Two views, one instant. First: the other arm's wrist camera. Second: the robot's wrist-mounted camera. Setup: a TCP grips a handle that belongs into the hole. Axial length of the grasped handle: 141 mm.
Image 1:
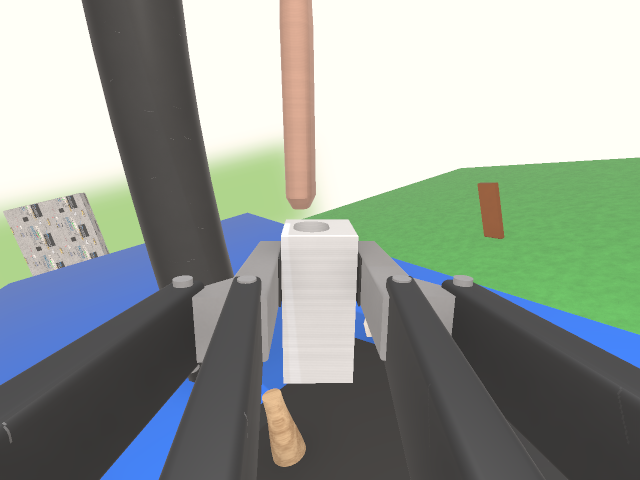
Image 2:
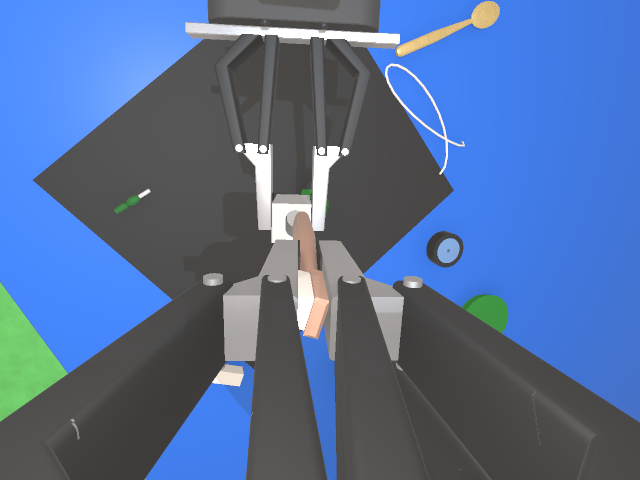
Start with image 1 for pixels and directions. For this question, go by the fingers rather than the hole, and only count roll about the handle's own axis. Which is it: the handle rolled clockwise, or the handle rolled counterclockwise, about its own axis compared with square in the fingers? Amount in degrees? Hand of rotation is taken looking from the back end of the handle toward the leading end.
Clockwise, 15.4 degrees

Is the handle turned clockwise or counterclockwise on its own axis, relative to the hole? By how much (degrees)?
Clockwise, 15.4 degrees

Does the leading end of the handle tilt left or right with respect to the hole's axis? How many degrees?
Right, 1.3 degrees

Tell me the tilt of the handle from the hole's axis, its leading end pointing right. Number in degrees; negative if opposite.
+1.3

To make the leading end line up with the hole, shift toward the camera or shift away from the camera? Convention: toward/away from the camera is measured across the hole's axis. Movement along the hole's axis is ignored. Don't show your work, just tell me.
Away

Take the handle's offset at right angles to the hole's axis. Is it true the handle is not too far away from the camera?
Yes

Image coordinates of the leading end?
(301, 207)

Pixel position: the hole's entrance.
(311, 226)

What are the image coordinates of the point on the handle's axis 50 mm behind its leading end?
(297, 50)

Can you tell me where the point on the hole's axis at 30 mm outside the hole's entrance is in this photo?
(311, 141)

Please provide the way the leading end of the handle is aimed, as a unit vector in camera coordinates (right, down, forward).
[0.01, 0.97, 0.25]

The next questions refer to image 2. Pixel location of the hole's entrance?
(295, 223)

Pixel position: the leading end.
(300, 221)

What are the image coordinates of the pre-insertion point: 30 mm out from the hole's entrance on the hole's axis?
(294, 233)

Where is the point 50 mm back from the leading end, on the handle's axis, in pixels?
(303, 239)

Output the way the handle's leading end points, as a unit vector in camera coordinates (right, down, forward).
[-0.08, -0.22, 0.97]

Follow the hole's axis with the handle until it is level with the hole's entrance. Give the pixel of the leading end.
(300, 219)

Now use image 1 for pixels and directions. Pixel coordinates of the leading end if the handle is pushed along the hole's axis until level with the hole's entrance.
(301, 228)

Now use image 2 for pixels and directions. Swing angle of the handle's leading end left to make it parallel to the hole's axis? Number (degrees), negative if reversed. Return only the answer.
-1.3
